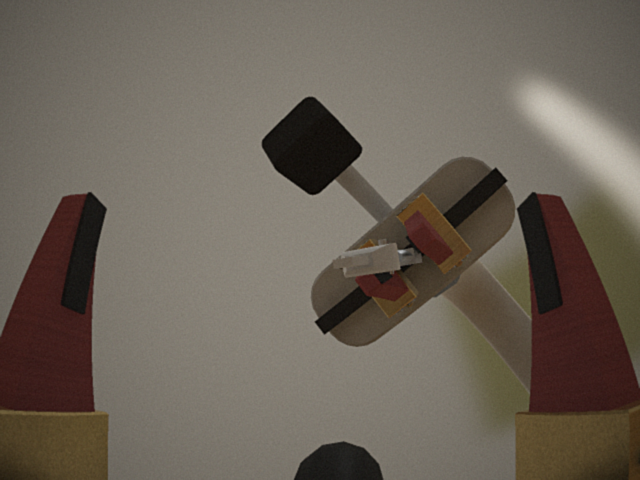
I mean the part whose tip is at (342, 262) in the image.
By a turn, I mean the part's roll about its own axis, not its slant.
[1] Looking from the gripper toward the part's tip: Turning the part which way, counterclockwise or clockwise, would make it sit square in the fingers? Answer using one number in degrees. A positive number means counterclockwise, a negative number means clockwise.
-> -31
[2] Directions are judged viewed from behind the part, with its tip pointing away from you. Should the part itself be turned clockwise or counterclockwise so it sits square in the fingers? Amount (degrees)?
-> 31 degrees clockwise
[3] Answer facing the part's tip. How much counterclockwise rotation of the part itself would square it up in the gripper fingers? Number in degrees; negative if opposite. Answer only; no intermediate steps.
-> 31
